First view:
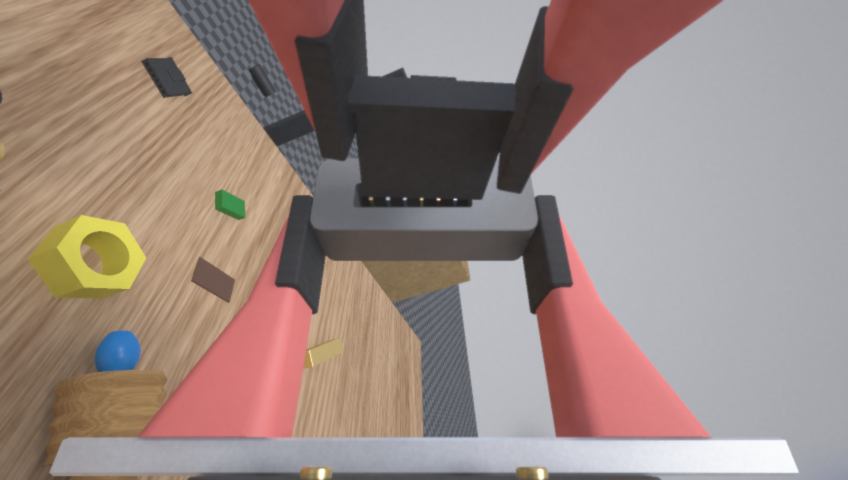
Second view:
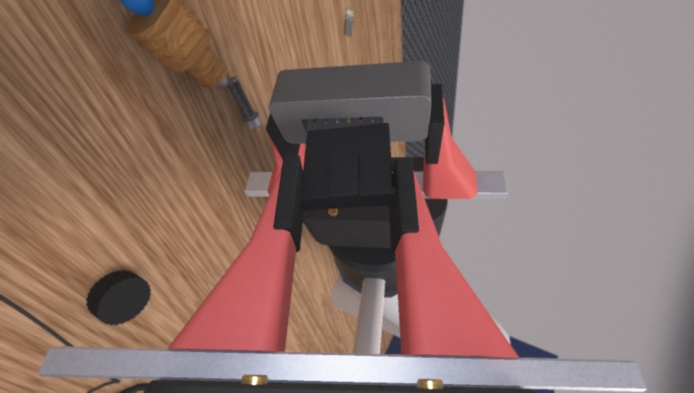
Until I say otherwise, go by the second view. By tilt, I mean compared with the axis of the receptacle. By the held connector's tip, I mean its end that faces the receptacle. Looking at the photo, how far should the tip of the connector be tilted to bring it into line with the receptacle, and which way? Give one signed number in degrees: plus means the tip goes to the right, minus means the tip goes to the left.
4°
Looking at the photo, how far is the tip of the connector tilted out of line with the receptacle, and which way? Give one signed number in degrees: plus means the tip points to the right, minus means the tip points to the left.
-4°
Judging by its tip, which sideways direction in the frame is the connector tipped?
Left
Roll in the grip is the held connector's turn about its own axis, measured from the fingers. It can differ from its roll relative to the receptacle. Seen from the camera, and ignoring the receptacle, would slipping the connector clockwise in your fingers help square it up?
Yes
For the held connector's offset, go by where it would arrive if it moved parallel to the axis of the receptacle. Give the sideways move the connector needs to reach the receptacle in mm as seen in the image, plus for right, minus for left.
-2.4 mm
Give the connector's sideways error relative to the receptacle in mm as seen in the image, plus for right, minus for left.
+2.4 mm
